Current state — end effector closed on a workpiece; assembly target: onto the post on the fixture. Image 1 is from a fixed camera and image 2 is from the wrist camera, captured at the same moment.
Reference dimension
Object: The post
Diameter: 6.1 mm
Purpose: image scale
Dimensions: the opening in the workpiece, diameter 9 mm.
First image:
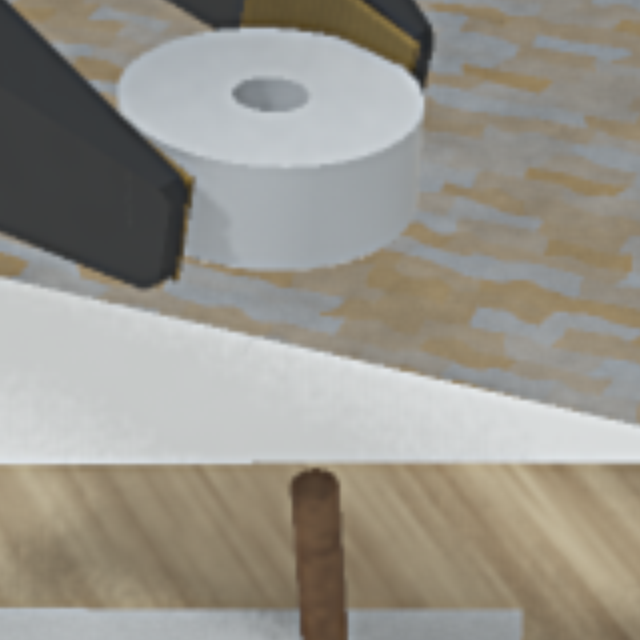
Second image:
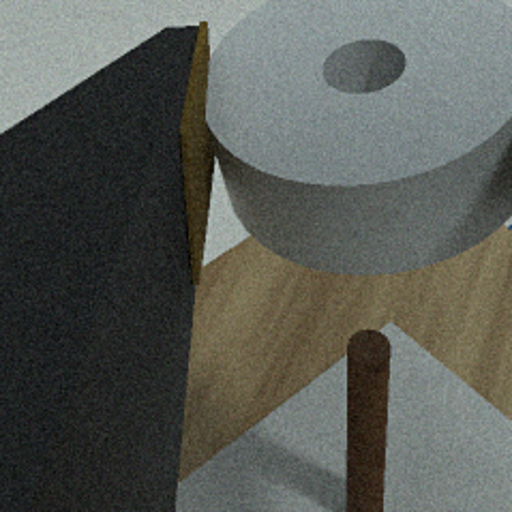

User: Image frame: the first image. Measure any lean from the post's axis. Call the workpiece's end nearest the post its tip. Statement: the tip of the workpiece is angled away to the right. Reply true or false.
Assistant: false
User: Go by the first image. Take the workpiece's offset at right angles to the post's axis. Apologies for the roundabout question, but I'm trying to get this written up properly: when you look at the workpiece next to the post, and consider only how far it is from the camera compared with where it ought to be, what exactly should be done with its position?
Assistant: Move it closer to the camera
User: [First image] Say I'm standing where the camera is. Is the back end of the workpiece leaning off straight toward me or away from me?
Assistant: Away
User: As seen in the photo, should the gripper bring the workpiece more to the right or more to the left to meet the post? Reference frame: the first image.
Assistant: It should bring it more to the right.
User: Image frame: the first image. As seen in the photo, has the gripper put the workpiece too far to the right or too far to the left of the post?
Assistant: It has put it too far to the left.
